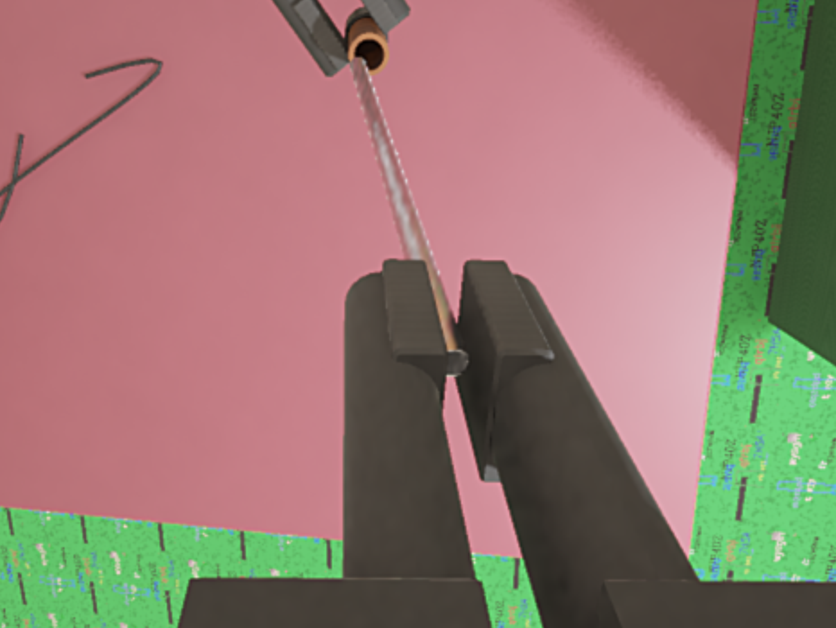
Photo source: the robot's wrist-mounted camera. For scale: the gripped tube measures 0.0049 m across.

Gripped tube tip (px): [357, 65]
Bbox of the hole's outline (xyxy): [353, 38, 384, 71]
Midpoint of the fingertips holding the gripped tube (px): [439, 317]
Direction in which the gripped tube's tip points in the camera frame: [-0.08, -0.59, 0.80]
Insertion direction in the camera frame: [0.00, -0.55, 0.84]
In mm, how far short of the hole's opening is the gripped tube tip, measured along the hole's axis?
Can't tell exactly from nearly end-on: probably 0 to 16 mm. A look from the side would settle it.
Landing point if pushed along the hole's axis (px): [357, 57]
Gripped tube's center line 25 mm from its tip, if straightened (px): [358, 84]
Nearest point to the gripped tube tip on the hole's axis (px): [370, 62]
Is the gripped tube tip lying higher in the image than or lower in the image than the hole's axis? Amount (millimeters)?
0.6 mm lower
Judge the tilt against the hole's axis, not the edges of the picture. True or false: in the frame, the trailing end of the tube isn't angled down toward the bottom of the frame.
False
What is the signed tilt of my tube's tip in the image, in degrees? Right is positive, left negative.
-4°
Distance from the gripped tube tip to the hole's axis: 4.0 mm
